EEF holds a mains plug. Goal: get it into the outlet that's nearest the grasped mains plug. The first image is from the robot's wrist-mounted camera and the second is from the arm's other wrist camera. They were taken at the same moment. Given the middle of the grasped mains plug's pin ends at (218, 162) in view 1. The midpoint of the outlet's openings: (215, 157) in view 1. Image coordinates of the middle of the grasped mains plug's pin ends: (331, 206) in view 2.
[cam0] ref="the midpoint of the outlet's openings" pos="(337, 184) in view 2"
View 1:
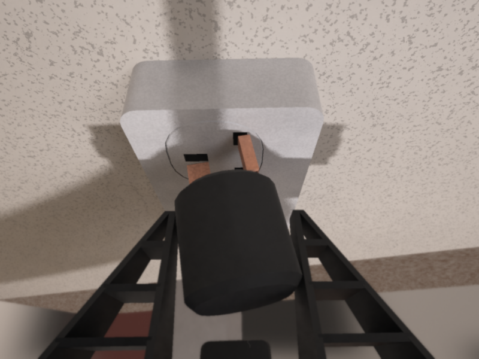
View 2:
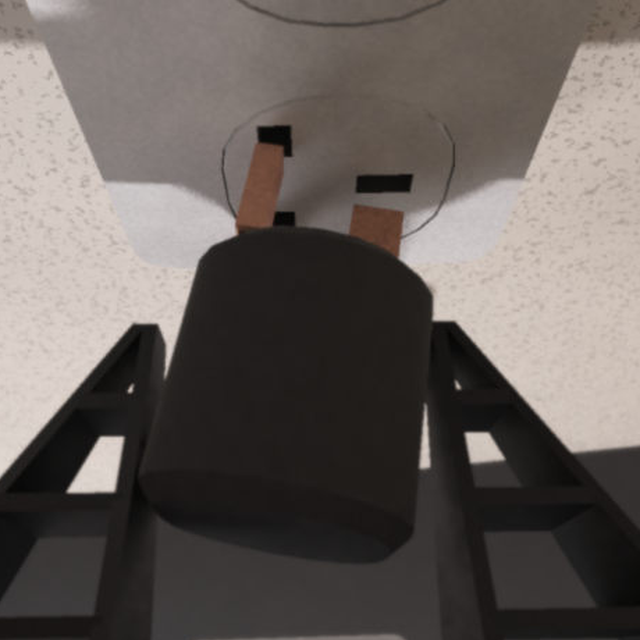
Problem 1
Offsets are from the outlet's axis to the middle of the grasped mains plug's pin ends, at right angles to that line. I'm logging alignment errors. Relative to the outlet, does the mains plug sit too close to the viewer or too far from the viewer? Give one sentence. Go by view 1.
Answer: It sits too close to the viewer.

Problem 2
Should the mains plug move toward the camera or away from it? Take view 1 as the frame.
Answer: away

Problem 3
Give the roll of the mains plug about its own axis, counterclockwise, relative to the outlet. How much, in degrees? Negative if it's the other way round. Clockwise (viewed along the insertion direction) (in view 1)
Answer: -1

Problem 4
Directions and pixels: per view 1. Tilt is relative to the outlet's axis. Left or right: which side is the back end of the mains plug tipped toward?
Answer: Right

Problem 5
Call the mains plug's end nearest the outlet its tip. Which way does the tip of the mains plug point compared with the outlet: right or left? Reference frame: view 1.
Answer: Left

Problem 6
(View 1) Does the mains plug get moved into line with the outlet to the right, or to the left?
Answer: left

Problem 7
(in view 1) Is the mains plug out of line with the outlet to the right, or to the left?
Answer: right

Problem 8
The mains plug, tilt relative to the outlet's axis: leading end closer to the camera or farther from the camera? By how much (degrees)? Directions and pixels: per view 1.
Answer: farther, 1°
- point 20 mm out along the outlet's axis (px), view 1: (214, 204)
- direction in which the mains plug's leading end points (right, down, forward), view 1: [-0.20, -0.84, 0.51]
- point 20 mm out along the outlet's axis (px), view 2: (342, 295)
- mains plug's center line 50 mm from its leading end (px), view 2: (271, 533)
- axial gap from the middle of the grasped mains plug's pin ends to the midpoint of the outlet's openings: 3.3 mm
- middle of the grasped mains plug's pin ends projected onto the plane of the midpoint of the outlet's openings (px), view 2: (330, 189)
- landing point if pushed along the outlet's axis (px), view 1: (218, 155)
